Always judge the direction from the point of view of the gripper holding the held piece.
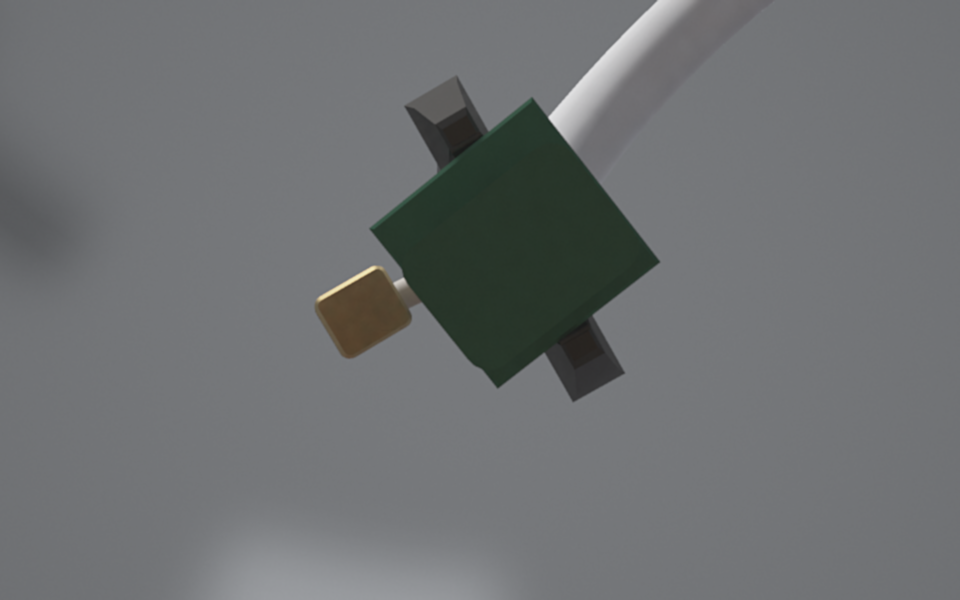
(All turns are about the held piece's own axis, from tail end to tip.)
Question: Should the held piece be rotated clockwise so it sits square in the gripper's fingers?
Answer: No

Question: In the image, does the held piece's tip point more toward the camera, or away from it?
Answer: Toward
